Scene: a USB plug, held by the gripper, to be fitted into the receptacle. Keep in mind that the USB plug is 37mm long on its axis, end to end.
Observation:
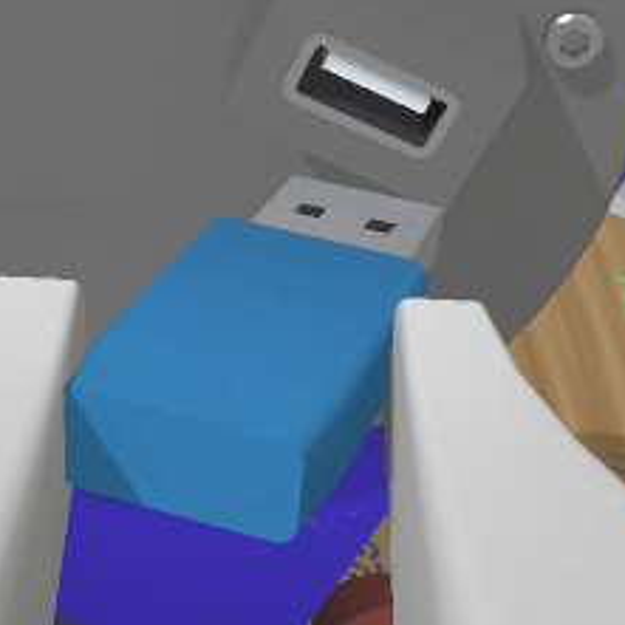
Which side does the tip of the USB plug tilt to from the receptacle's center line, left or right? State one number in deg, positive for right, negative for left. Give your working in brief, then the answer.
Tip at (363,217)
30 mm back along its center line: (221,406)
If it were straight, that would be at (354,481)
The difference has a component of 134.3 px left
At about 16.5 px/mm, that's 134.3 / 16.5 = 8.1 mm
Its back end leans asin(8.1 / 30) = 16° that way, so its tip points right
=> 16
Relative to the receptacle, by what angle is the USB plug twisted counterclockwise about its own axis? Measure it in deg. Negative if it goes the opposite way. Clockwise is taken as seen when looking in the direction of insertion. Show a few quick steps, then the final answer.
Across its tip, its midline runs from (289,200) to (440,234)
Matched to the receptacle, that would run from (297,174) to (430,259)
So it's rolled about 22° counterclockwise
=> 22
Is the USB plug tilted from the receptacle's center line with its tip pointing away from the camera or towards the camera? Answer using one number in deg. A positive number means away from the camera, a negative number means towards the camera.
9
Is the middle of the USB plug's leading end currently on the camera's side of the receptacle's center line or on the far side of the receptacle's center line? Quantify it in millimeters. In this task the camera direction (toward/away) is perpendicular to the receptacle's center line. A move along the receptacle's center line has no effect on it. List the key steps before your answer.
Tip at (363,217), receptacle at (371,97)
Gap along the axis ≈ 17.0 mm
Pushed straight in, it lands at (367,108)
Its miss has a component of 10.9 px away from the camera
Scale that way ≈ 10.78 px/mm
Offset = 10.9 / 10.78 = 1.0 mm
=> far side, 1.0 mm
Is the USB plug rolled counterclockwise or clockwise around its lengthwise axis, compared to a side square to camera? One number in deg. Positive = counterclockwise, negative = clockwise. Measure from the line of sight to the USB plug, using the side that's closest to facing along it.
28
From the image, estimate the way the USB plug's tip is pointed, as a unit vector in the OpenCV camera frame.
[0.31, -0.51, 0.80]
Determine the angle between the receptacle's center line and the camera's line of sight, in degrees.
28°
